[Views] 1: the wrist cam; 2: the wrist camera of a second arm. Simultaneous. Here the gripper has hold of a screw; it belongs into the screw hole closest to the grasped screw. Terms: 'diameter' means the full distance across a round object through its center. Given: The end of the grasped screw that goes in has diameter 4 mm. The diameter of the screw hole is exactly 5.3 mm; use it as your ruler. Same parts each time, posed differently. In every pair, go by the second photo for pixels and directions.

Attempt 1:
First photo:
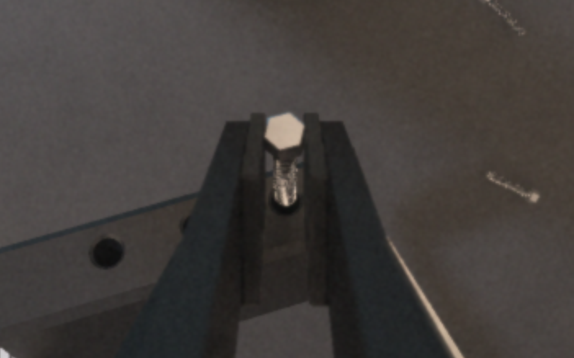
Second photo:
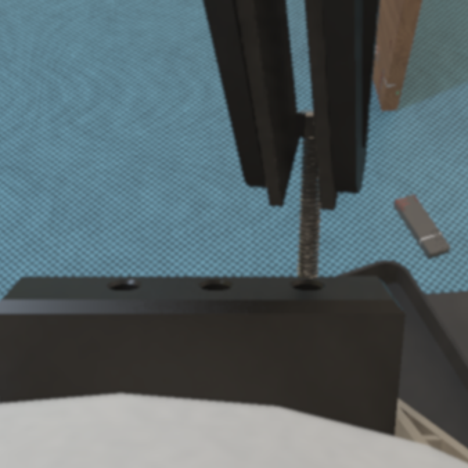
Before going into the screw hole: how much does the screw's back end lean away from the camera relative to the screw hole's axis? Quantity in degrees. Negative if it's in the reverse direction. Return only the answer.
-0.1
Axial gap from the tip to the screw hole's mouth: 1.8 mm

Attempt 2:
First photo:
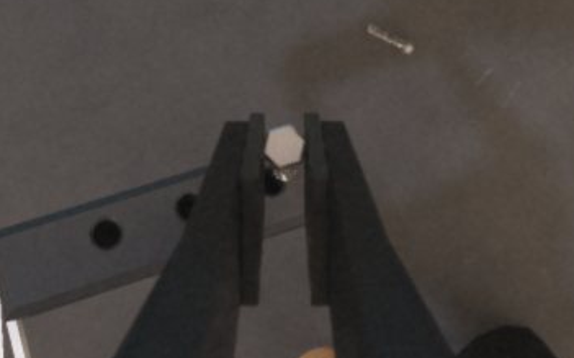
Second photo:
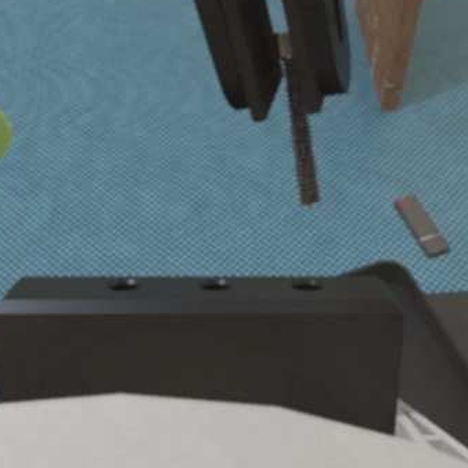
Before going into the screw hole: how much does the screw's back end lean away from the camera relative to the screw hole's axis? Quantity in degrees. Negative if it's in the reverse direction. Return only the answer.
1.3
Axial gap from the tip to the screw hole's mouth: 14.9 mm
